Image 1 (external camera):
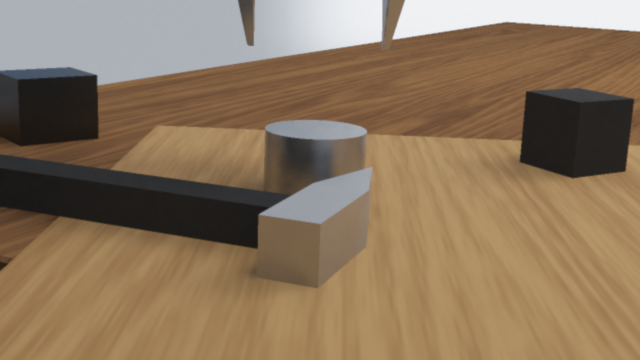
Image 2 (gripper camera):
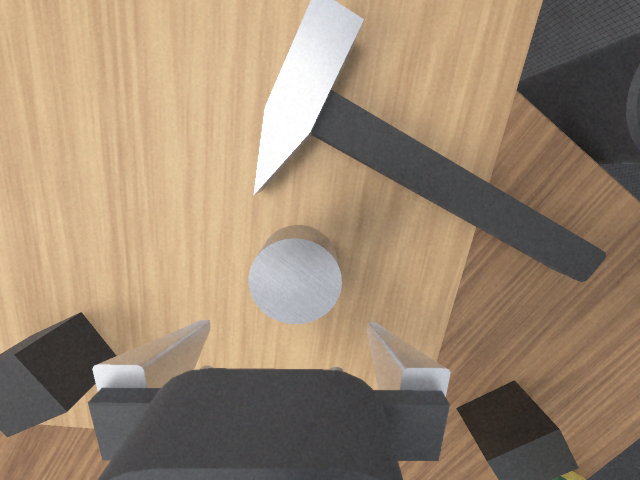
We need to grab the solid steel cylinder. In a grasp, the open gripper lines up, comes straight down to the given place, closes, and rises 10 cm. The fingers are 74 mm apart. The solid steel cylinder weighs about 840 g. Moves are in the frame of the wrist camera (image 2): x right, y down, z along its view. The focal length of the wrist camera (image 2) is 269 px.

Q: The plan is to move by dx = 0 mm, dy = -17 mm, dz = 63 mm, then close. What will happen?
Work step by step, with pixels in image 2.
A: Open fingertips: (246, 272) and (351, 274)
Their height above the table: 21 mm
Way in: clear.
The fingers overlap it by 17 mm from their tips.
Width at the pads: 60 mm
Once gripped, the pads press on it head-on.
Weight: about 840 g
Center of mass: (297, 271), 0 mm horizontally from the middle of where it's gripped
The pads can hold that.
Answer: It's held firmly, and lifts cleanly.
